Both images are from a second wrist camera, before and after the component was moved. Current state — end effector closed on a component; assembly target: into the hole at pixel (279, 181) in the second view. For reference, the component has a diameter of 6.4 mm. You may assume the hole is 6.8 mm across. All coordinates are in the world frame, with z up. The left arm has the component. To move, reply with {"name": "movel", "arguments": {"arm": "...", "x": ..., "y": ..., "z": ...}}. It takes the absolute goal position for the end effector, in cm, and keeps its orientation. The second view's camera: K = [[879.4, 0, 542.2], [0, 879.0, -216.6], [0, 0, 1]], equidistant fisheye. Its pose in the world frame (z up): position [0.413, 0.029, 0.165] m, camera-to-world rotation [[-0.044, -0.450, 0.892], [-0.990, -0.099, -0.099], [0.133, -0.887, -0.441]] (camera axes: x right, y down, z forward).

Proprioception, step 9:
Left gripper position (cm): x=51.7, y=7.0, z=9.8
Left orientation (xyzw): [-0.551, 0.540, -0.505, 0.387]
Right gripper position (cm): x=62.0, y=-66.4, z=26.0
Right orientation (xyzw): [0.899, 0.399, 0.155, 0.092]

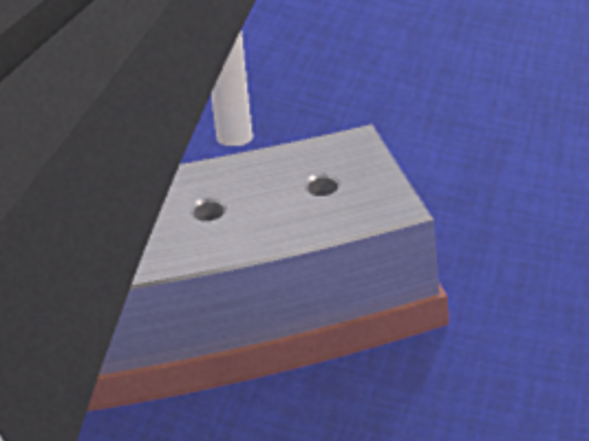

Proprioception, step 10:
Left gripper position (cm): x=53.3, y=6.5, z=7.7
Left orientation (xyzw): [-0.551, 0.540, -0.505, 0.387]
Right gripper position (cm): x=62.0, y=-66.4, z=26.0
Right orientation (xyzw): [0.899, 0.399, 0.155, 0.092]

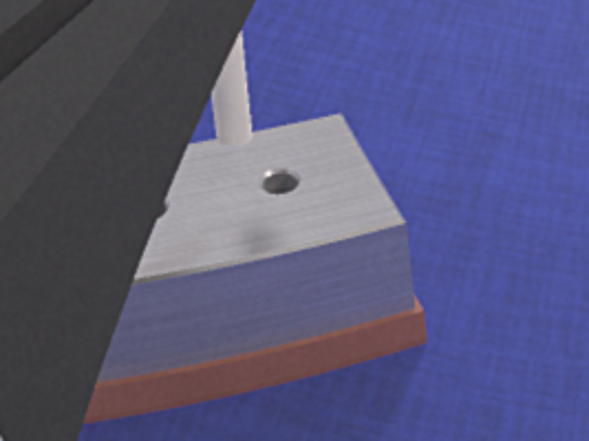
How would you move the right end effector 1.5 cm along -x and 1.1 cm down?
{"name": "movel", "arguments": {"arm": "right", "x": 60.5, "y": -66.4, "z": 24.9}}
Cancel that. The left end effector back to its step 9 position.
{"name": "movel", "arguments": {"arm": "left", "x": 51.7, "y": 7.0, "z": 9.8}}
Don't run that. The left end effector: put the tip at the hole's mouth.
{"name": "movel", "arguments": {"arm": "left", "x": 53.4, "y": 5.8, "z": 6.4}}
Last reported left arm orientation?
[-0.551, 0.540, -0.505, 0.387]
